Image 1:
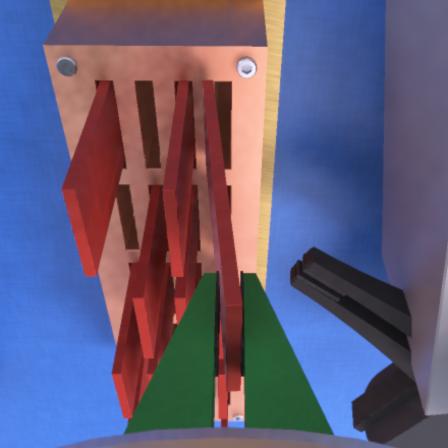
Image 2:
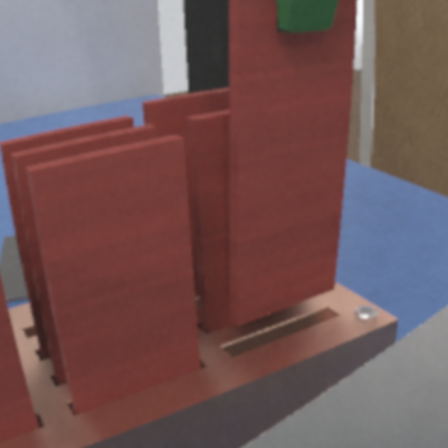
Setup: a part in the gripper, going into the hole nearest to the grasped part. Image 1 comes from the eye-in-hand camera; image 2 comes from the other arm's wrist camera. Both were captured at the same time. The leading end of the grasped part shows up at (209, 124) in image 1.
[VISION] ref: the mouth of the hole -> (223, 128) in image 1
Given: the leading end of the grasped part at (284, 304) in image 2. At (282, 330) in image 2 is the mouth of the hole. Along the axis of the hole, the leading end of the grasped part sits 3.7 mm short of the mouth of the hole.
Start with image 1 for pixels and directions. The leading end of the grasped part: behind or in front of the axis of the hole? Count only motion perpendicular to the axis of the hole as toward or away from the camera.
in front
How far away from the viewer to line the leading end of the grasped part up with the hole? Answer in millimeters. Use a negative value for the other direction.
3.2
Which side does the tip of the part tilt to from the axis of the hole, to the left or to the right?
left
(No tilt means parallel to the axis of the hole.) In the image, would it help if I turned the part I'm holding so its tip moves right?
Yes
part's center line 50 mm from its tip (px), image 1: (221, 240)
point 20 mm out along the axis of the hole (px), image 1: (222, 167)
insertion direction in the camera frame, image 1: [0.00, -0.72, 0.70]
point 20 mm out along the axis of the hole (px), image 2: (282, 250)
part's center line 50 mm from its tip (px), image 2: (294, 93)
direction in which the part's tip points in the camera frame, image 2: [-0.01, 0.84, 0.54]
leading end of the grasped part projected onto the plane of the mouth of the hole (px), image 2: (284, 318)
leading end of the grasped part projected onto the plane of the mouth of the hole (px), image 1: (209, 118)
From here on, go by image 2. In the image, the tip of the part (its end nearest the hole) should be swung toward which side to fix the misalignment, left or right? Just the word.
right
